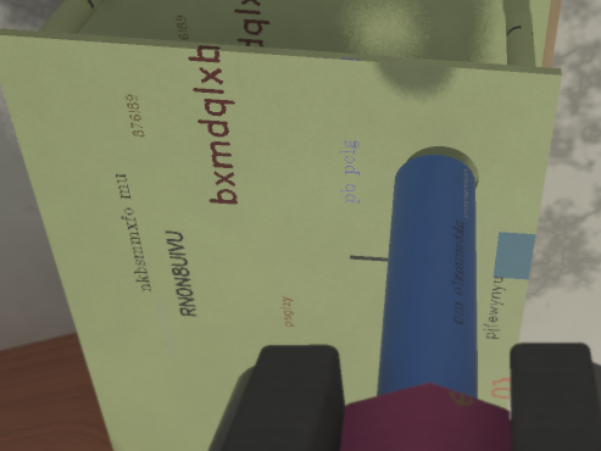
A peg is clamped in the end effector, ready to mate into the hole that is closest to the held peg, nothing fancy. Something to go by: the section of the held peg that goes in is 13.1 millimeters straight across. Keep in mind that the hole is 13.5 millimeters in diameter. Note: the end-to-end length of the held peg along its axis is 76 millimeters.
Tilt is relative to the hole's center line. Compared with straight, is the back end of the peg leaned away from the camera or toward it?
Away from the camera
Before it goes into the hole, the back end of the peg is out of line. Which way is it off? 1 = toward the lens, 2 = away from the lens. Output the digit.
2
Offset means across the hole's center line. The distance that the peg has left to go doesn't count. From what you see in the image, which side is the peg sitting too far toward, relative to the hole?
The left
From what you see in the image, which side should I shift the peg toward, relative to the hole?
The right
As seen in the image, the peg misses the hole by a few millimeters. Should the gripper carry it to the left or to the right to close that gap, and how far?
To the right, 0.8 mm
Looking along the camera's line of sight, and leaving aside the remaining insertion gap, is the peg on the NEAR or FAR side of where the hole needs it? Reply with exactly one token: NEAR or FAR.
NEAR
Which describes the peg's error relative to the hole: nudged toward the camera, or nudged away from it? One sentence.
It's nudged toward the camera.
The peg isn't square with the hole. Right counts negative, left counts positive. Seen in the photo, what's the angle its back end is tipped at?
-1.9°
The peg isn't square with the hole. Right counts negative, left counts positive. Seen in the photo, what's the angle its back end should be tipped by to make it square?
1.9°
